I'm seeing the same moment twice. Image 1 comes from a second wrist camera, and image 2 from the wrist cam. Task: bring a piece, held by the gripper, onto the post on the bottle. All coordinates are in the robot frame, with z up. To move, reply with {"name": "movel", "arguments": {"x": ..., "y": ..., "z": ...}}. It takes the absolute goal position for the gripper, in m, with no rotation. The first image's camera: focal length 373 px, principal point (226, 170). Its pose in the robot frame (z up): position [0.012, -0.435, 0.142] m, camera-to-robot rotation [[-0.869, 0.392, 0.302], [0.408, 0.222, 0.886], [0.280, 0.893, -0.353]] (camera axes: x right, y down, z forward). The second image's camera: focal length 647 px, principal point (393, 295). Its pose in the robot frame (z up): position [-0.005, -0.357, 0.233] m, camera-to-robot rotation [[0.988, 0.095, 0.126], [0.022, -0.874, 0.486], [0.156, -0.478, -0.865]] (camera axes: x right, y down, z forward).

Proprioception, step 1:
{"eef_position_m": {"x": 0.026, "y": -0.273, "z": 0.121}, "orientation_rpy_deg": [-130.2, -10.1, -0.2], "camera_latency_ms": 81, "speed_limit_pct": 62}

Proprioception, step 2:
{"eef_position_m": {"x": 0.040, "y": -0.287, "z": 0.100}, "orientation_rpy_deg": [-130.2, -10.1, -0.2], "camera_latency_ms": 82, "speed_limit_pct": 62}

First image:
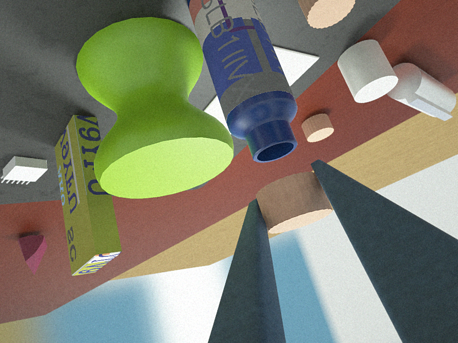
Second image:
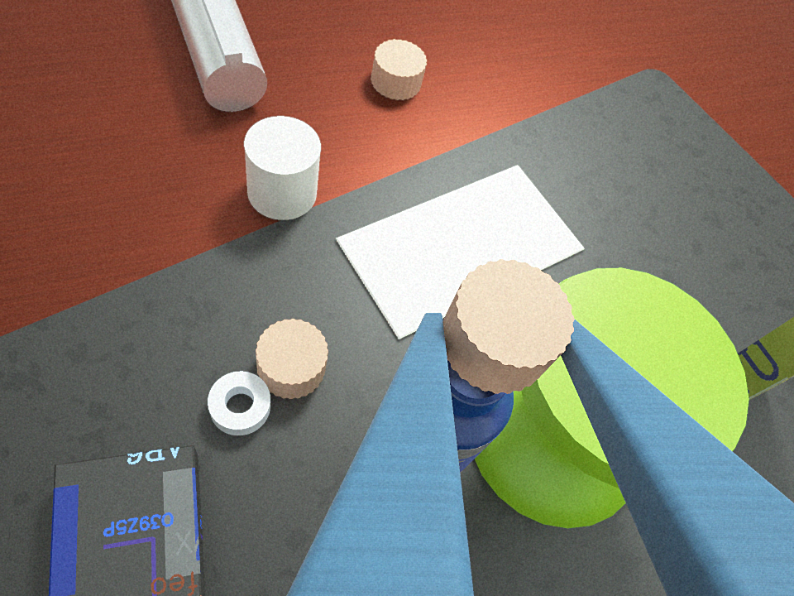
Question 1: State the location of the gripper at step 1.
{"x": 0.026, "y": -0.273, "z": 0.121}

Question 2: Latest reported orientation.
[-130.2, -10.1, -0.2]

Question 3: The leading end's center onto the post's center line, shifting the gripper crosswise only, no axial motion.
{"name": "movel", "arguments": {"x": 0.039, "y": -0.288, "z": 0.100}}
